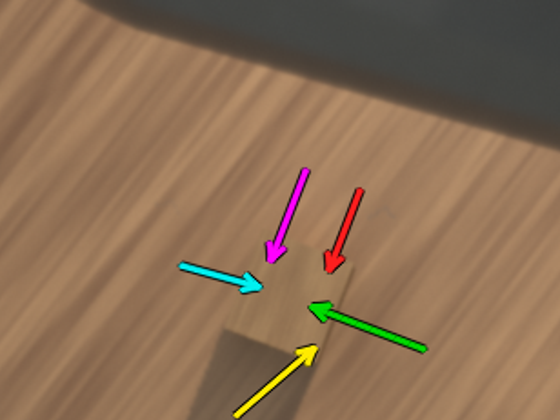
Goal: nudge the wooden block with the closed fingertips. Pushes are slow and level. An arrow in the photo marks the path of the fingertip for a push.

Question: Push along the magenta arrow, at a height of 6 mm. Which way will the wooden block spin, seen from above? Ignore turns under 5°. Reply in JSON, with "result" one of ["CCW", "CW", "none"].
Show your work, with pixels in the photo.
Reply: The push goes from [305, 170] to [271, 259].
In the photo, it goes mostly down.
The center of mass is at [291, 298].
The push's line passes left of the center of mass.
Pushing down, left of the center of mass, turns it counterclockwise.
Answer: {"result": "CCW"}
